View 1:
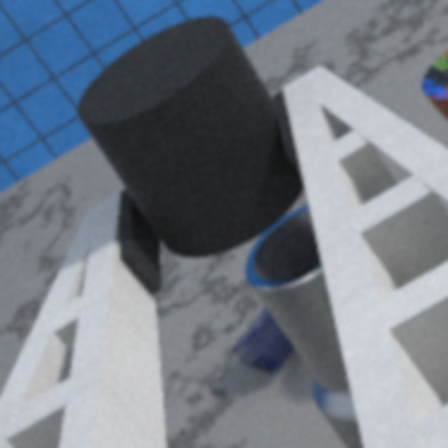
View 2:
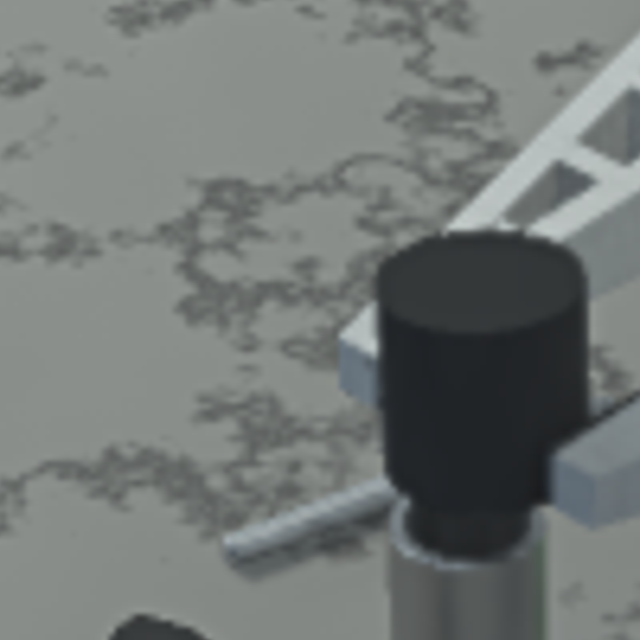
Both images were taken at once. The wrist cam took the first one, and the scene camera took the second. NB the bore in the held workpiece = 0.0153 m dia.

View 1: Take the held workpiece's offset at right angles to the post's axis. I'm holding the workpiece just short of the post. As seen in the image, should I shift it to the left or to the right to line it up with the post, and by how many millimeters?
To the right, 3.1 mm
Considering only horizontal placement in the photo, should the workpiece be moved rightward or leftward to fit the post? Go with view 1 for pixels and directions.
It should be moved rightward.
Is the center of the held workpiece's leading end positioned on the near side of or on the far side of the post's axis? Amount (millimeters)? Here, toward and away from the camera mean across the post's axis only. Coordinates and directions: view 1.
Far side, 1.4 mm
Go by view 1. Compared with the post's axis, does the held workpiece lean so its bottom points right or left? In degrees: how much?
Left, 3°
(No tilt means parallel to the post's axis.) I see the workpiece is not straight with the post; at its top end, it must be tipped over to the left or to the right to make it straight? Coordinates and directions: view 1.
It must be tipped to the left.
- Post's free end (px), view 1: (298, 242)
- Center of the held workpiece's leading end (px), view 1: (235, 202)
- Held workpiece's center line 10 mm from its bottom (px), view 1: (191, 131)
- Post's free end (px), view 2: (467, 520)
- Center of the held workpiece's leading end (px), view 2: (487, 463)
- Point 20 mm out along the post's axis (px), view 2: (464, 329)
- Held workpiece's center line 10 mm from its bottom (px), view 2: (483, 364)
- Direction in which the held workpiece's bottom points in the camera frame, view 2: [0.07, 0.84, 0.54]
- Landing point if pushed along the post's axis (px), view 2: (488, 538)
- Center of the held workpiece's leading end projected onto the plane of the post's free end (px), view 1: (272, 253)
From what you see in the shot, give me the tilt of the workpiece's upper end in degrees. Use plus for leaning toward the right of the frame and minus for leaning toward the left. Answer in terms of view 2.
-2°
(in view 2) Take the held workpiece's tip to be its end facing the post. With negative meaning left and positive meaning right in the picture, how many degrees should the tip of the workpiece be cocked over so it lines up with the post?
-2°
